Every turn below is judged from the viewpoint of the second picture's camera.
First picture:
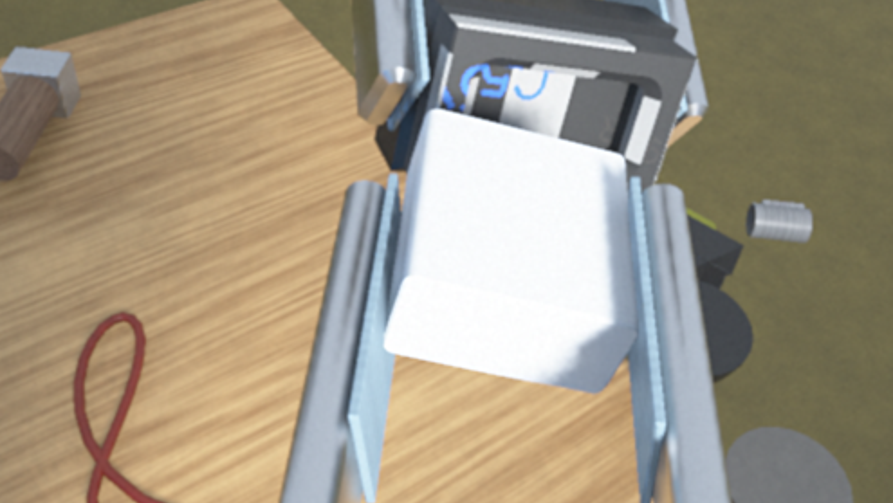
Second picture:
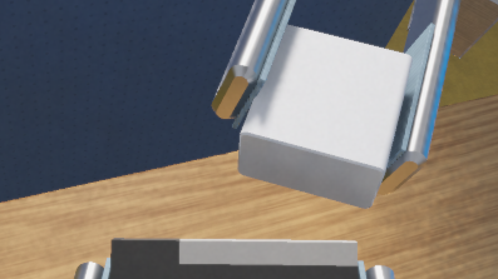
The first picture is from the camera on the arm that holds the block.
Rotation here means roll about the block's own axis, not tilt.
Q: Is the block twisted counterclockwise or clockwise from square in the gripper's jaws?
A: Counterclockwise
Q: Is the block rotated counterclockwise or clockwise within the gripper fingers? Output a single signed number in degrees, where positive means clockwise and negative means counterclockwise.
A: -17.3
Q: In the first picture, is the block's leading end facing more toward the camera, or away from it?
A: Away
